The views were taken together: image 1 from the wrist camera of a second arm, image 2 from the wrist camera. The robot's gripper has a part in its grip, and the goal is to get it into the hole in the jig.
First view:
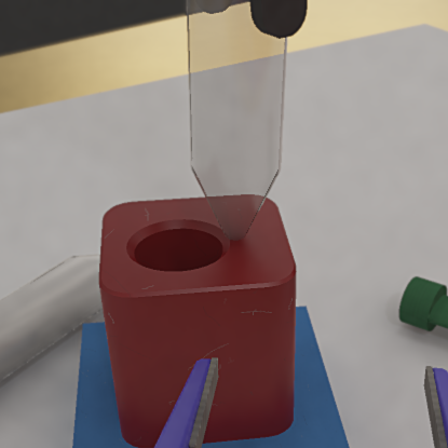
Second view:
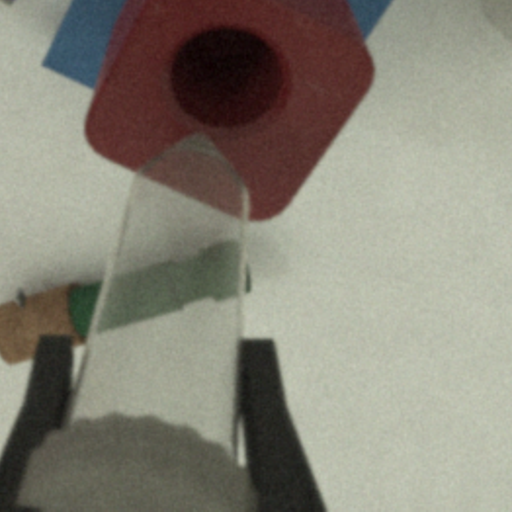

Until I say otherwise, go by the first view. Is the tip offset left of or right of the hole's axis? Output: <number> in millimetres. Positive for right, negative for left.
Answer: 15
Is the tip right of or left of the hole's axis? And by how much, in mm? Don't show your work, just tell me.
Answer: Right, 15 mm
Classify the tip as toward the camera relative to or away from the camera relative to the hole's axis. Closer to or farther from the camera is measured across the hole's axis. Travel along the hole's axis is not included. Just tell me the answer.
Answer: Away
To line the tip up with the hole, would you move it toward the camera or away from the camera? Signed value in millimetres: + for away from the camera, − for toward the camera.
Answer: -2
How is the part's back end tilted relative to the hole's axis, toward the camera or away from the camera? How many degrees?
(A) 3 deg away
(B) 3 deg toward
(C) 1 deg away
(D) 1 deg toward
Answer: B
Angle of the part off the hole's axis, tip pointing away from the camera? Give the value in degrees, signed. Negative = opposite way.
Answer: 3
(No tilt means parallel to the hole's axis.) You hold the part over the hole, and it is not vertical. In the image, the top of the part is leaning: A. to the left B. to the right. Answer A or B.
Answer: B
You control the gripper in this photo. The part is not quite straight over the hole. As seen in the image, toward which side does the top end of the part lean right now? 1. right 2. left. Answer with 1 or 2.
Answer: 1
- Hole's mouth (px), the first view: (178, 244)
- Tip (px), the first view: (235, 234)
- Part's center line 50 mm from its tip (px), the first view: (237, 39)
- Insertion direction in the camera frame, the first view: [0.00, 0.81, 0.58]
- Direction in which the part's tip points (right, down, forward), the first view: [-0.04, 0.78, 0.62]
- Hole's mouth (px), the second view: (225, 83)
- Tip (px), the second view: (197, 144)
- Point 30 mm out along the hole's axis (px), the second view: (228, 167)
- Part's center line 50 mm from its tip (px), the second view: (168, 326)
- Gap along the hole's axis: 1 mm
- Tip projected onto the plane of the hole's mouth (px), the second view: (197, 142)
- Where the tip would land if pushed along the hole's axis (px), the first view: (235, 237)
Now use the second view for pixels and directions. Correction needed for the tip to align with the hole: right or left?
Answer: Right
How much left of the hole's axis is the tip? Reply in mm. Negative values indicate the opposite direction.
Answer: 5
